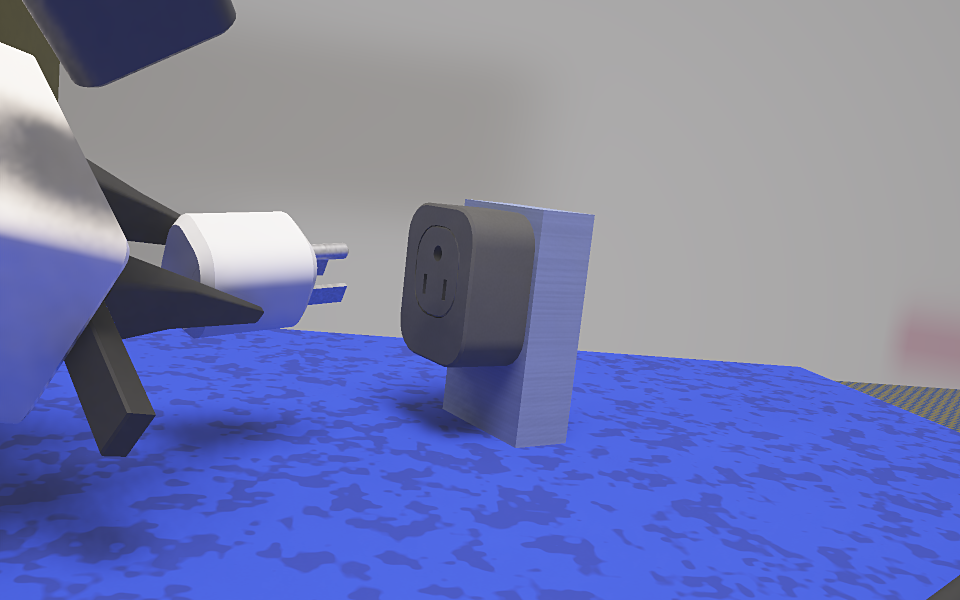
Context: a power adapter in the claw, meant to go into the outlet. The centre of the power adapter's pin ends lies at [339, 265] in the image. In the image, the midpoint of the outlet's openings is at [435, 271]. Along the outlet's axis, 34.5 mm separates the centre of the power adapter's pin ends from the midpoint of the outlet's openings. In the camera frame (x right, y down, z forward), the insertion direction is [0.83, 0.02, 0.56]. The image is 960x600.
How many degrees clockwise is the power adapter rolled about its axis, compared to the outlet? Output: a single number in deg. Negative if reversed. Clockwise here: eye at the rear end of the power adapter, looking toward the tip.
31
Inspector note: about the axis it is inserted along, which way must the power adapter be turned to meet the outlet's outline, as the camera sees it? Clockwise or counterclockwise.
counterclockwise
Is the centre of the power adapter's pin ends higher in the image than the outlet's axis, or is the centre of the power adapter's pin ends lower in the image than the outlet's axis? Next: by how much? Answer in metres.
0.000 m
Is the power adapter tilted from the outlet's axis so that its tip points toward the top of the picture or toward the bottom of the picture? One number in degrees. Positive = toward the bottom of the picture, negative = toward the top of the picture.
-6
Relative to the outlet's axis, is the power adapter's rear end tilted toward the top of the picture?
No
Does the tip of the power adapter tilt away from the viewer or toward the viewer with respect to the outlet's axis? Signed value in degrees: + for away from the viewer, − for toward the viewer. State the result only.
7
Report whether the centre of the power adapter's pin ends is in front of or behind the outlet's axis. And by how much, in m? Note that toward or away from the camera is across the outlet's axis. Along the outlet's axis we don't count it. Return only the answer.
In front, 0.001 m
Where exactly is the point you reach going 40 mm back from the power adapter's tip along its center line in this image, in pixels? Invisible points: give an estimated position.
[212, 274]
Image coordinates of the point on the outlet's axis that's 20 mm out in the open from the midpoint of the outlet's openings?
[381, 269]
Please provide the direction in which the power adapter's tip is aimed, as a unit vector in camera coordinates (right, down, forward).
[0.76, -0.09, 0.65]
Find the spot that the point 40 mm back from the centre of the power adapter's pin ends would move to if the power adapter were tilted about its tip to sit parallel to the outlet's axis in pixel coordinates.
[206, 260]
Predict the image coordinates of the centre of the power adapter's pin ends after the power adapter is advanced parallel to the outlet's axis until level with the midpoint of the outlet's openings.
[437, 270]
